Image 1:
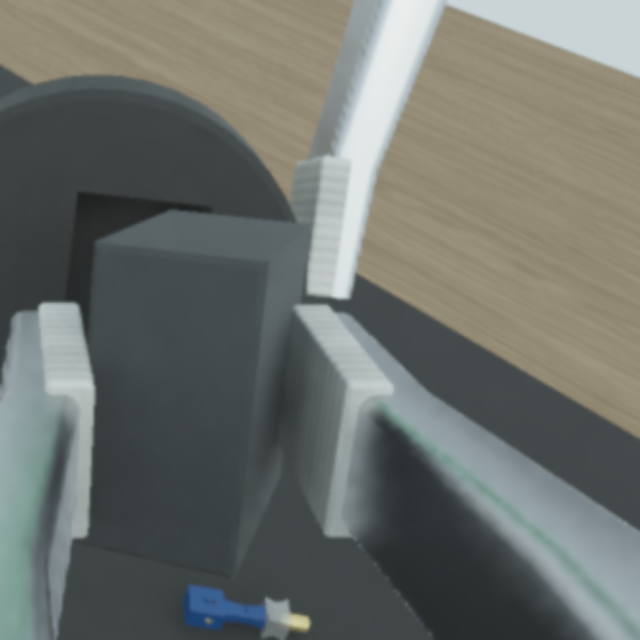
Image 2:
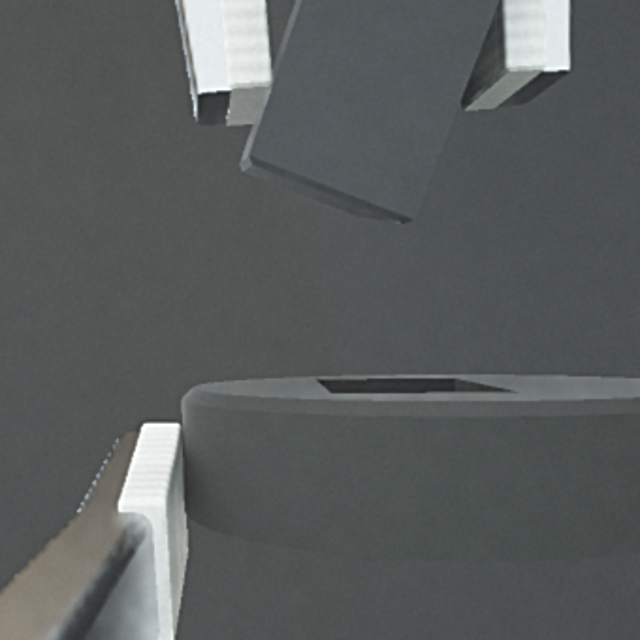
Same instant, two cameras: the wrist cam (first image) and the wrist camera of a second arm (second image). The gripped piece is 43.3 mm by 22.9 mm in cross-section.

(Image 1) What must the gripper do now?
Swing the gripped piece's rear end 17° right and 14° farther from the camera, pivoting on its leading end. Twist it 5° clockwise, as seen from its rear end. Move the gripped piece 16.2 mm left and 2.0 mm farther from the camera. Then slide it straight in.
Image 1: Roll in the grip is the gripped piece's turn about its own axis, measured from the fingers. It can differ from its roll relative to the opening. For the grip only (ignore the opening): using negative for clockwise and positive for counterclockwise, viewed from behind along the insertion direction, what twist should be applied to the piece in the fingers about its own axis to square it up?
2°
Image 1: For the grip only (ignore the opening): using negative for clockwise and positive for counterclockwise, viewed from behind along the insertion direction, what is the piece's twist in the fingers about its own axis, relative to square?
-2°
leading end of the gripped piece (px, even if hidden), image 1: (227, 343)
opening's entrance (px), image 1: (128, 311)
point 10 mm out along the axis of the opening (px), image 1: (130, 331)
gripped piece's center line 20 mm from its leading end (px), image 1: (199, 374)
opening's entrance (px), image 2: (402, 384)
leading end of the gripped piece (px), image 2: (313, 194)
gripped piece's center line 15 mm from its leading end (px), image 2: (349, 95)
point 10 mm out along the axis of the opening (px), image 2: (402, 322)
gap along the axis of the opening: 28.9 mm
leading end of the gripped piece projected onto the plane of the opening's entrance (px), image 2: (314, 387)
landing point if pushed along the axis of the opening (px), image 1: (207, 285)
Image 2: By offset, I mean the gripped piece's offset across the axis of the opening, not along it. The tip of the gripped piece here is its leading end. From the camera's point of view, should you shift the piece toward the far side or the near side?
The far side
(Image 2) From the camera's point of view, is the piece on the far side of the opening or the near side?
The near side
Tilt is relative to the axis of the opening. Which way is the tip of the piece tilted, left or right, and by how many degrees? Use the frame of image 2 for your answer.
Left, 21 degrees
